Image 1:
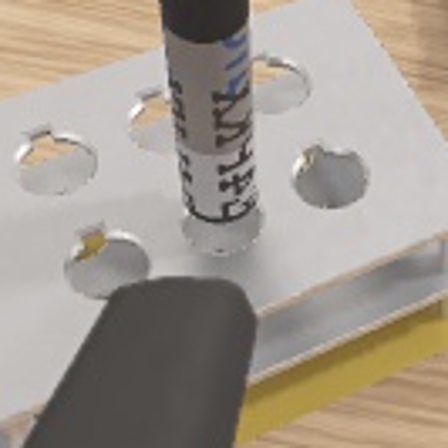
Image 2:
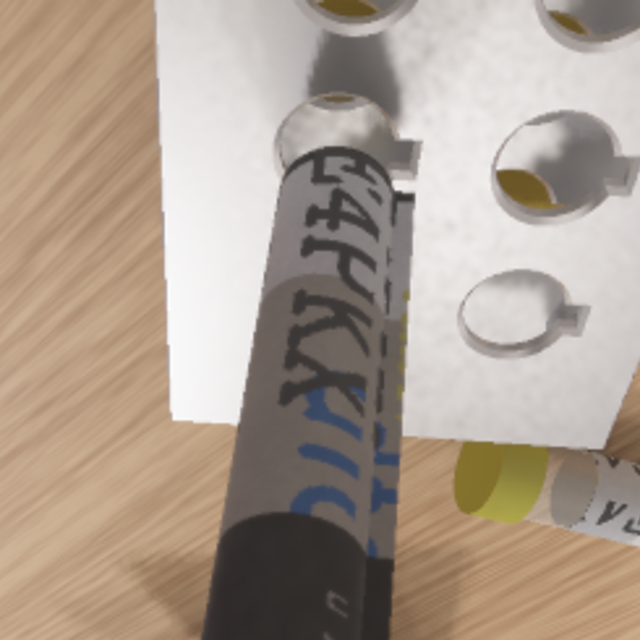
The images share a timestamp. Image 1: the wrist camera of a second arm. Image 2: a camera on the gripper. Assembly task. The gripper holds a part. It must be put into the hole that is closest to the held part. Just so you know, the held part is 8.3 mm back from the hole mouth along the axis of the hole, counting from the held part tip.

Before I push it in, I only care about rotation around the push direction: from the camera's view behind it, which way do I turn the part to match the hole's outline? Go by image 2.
Clockwise

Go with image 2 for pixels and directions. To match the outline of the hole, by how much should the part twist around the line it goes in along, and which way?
Clockwise, 2°.

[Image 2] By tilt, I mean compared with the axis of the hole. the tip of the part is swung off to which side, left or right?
right

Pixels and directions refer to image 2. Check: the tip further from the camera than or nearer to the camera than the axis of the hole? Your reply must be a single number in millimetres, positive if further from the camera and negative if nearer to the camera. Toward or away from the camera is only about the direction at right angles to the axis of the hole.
0
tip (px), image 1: (220, 192)
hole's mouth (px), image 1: (223, 220)
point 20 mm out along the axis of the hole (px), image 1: (215, 153)
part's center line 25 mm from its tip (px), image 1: (213, 109)
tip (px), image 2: (336, 200)
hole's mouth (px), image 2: (337, 154)
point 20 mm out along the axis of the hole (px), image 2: (333, 267)
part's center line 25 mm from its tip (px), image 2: (317, 354)
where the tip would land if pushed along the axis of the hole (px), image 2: (337, 156)
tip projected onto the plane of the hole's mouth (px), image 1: (224, 219)
